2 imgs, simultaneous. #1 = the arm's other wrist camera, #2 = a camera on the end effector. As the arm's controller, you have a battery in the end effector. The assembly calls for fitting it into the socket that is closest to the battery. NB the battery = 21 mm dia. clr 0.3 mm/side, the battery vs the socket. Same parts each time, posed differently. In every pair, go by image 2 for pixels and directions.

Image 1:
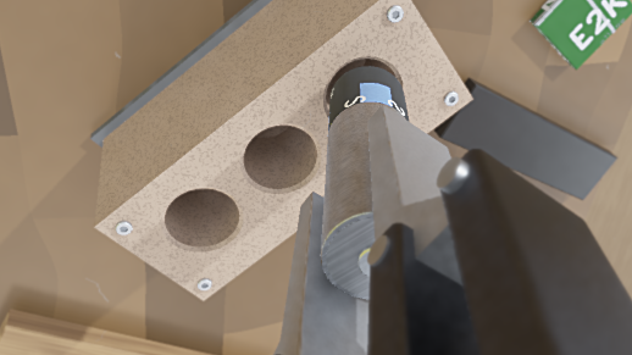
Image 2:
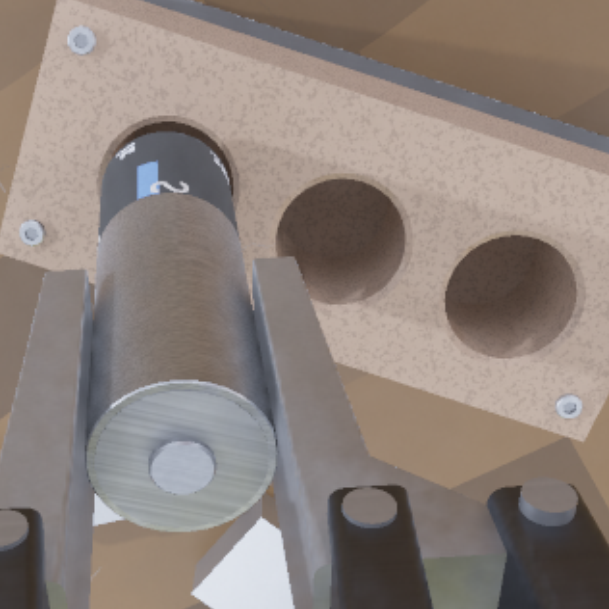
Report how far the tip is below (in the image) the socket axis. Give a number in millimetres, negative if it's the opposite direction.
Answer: 0.0
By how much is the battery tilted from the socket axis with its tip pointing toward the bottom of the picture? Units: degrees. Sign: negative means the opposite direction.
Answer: -13
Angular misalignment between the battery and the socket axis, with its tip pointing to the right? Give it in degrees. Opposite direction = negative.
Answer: -7

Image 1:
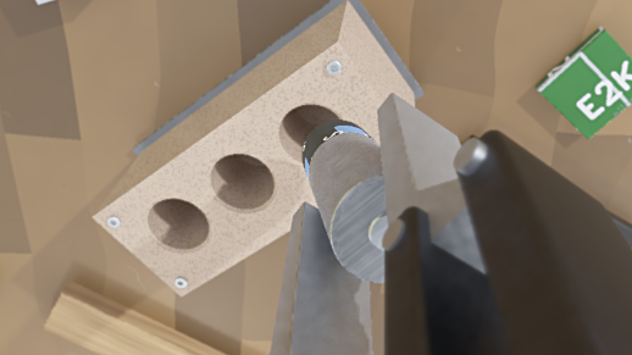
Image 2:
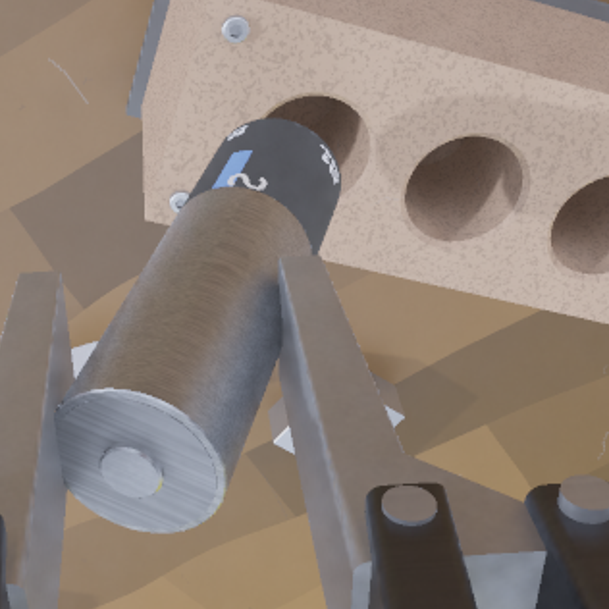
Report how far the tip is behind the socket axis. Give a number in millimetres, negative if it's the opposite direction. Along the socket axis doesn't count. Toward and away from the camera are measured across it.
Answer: -7.8
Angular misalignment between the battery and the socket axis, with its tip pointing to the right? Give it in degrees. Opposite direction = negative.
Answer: 19

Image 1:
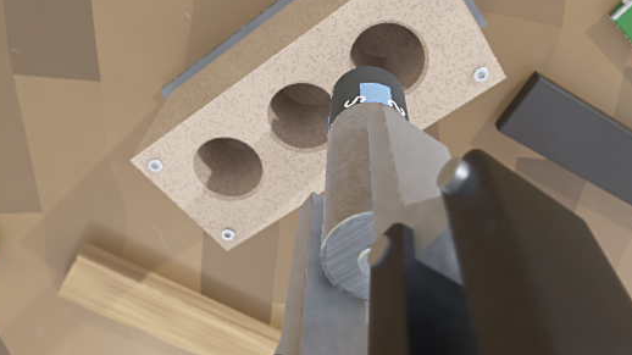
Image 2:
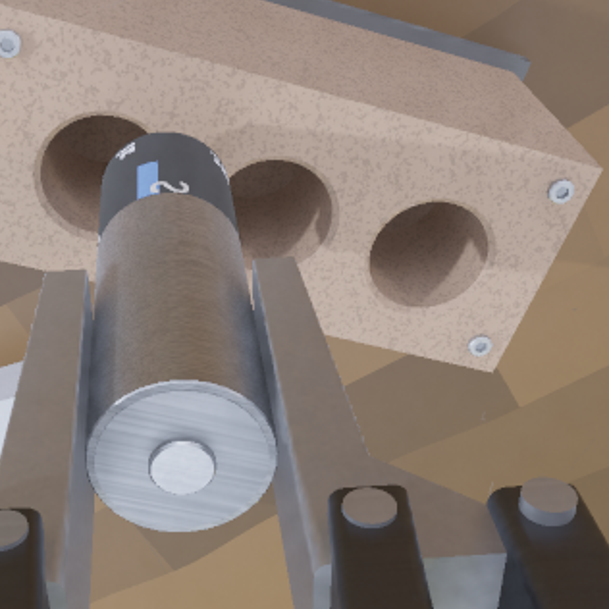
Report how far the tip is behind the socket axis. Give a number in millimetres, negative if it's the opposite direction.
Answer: -1.1
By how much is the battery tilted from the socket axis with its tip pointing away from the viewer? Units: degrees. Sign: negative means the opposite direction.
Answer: 0
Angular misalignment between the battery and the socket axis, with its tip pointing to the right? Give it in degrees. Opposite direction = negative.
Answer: 0

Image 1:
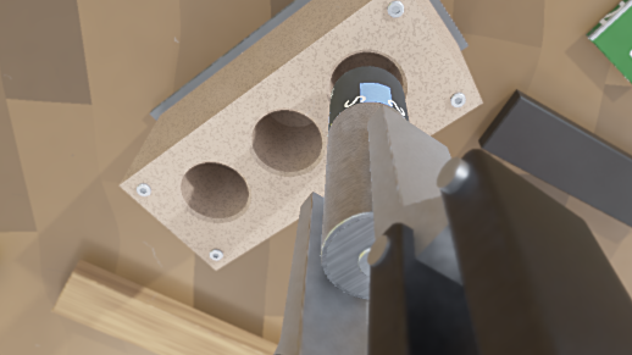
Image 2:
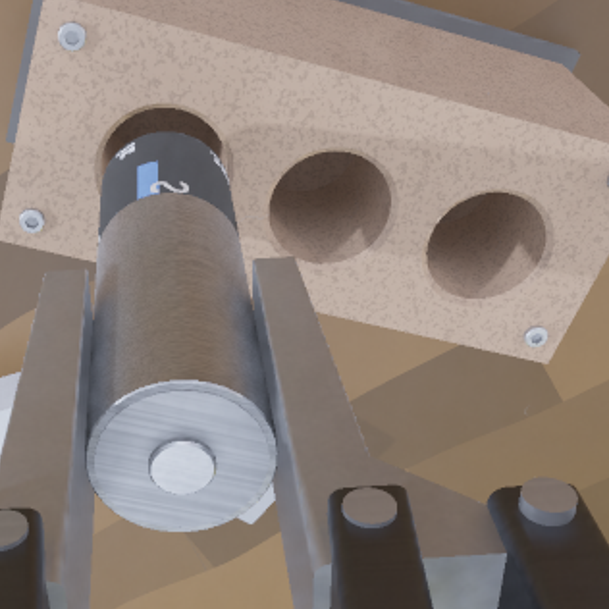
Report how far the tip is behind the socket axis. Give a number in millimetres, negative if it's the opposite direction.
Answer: 0.0
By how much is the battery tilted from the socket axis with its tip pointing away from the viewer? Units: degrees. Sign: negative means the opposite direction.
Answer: 0
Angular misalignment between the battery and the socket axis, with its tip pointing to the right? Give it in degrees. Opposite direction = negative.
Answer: 0
